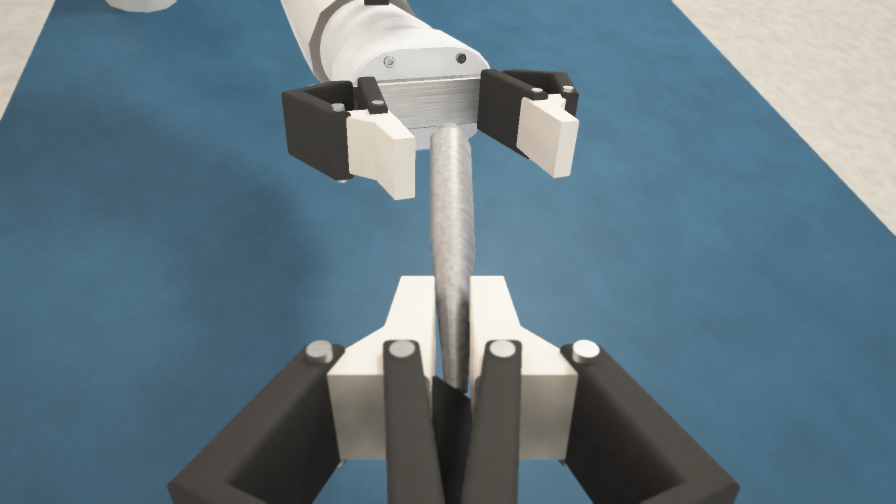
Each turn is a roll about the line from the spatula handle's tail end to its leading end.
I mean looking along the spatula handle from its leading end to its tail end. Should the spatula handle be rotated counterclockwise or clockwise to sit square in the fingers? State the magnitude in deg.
counterclockwise, 19 degrees

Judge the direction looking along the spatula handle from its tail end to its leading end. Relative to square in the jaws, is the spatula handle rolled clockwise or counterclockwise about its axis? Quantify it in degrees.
counterclockwise, 19 degrees

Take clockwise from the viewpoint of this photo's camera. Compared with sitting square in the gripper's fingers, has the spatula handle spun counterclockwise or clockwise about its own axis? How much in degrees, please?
counterclockwise, 19 degrees
